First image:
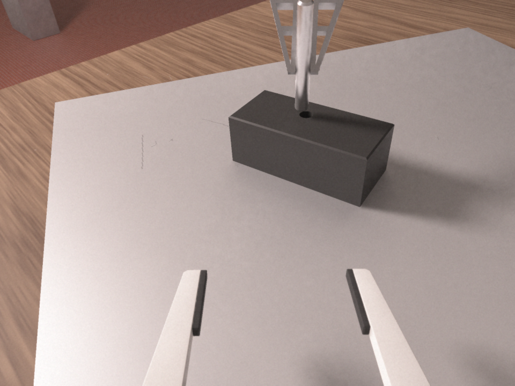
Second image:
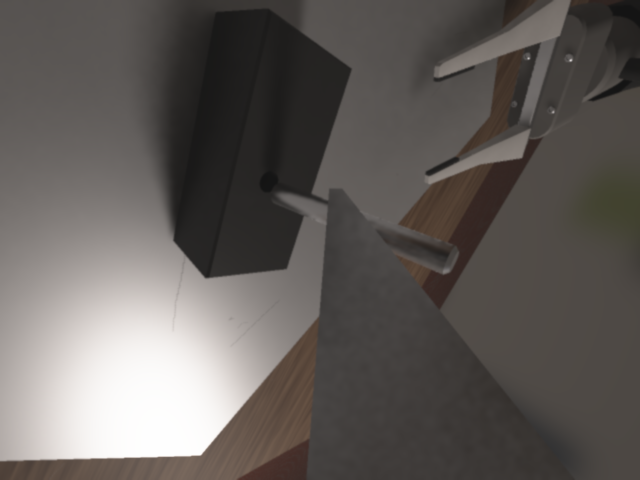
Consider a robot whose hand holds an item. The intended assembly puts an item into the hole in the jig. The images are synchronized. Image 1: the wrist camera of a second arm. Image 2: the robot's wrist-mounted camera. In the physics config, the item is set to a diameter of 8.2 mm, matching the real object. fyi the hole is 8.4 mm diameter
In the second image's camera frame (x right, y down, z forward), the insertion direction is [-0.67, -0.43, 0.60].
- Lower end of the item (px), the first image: [301, 108]
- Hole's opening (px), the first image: [306, 114]
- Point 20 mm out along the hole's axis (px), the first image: [307, 84]
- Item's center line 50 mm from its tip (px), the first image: [304, 30]
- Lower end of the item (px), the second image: [276, 192]
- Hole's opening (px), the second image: [269, 182]
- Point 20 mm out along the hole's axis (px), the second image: [303, 200]
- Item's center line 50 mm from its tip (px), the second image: [398, 240]
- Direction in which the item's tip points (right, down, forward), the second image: [-0.77, -0.36, 0.52]
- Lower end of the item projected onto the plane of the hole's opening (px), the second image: [270, 188]
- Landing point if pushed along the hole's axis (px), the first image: [301, 114]
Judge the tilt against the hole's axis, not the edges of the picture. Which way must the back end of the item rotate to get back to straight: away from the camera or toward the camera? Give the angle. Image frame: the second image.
Toward the camera, 6°
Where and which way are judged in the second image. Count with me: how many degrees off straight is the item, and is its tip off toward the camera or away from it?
6 degrees, toward the camera.
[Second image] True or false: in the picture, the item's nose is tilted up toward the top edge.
False
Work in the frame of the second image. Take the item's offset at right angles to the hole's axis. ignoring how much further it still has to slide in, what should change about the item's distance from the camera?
make it closer
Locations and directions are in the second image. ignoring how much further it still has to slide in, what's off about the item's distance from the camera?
it's too far
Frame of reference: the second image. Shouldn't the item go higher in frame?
Yes
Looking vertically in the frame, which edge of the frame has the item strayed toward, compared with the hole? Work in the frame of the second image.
The bottom edge
